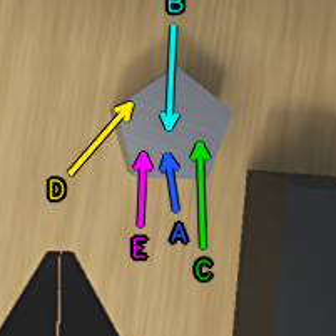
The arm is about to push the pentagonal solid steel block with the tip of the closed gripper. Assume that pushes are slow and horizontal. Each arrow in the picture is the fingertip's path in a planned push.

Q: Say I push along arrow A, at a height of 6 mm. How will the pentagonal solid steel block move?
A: It slides along with almost no turn.
